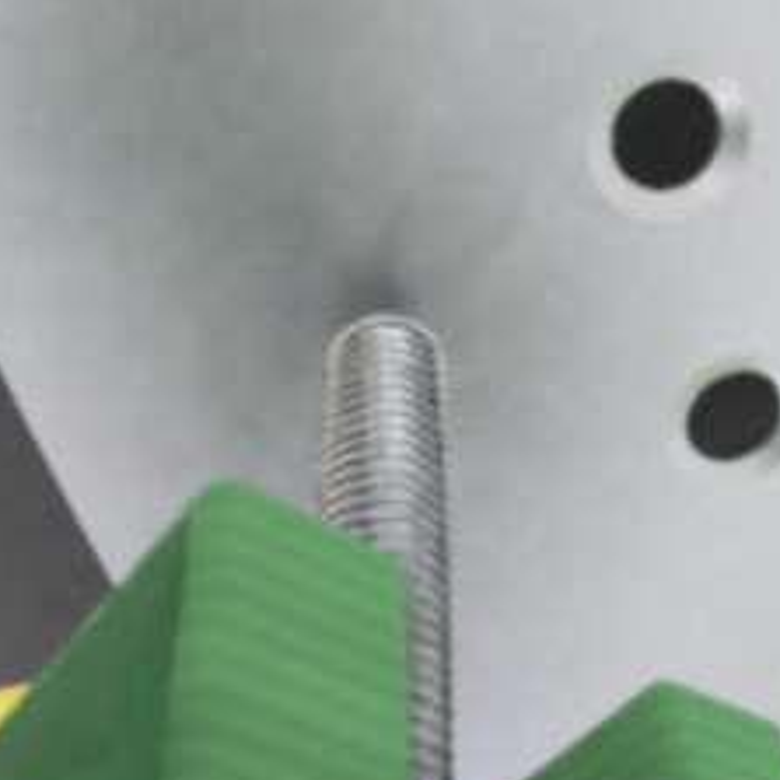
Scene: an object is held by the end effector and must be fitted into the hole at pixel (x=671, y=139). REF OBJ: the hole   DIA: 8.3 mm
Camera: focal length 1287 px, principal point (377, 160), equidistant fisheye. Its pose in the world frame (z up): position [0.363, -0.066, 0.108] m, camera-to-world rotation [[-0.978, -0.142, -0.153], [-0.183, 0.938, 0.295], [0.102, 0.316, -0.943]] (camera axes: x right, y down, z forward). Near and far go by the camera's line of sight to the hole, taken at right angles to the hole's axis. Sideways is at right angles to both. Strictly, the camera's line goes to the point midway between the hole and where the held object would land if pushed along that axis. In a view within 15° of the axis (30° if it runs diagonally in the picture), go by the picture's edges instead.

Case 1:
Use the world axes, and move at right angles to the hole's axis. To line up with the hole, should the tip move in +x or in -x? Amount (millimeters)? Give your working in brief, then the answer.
Move right ≈ 24.1 mm, along [-0.77, -0.64, 0.00]
Move away from the camera ≈ -2.4 mm, along [-0.64, 0.77, 0.00]
x: 24.1 × -0.77 + -2.4 × -0.64 = -17.0 mm
Final answer: 17.0 mm -x
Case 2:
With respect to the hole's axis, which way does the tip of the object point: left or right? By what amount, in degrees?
10° right
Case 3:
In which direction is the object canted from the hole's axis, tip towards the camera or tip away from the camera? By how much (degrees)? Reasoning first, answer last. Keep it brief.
Tip at (386, 360)
10 mm back along its center line: (382, 454)
If it were straight, that would be at (404, 436)
The difference has a component of 6.9 px away from the camera
At about 14.26 px/mm, that's 6.9 / 14.26 = 0.5 mm
Its tail end leans asin(0.5 / 10) = 3° that way, so its tip points towards the camera
Final answer: 3° towards
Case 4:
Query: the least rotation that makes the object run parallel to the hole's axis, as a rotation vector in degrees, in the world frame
[9, -6, 0]
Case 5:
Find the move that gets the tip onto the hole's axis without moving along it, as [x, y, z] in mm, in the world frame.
[-17.0, -17.2, 0.0]
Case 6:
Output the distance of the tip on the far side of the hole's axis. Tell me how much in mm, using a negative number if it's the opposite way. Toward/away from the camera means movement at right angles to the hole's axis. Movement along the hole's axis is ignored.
2.4
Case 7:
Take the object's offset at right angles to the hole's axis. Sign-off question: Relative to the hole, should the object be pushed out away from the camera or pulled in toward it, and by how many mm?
In toward the camera, 2.4 mm
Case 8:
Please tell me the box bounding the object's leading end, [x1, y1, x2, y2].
[329, 313, 443, 406]
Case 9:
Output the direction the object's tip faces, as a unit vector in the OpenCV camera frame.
[0.03, -0.44, 0.90]
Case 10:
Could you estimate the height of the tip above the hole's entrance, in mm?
3.5
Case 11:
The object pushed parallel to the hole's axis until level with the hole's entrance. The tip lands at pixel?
(381, 337)
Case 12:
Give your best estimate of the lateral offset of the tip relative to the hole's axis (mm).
24.2
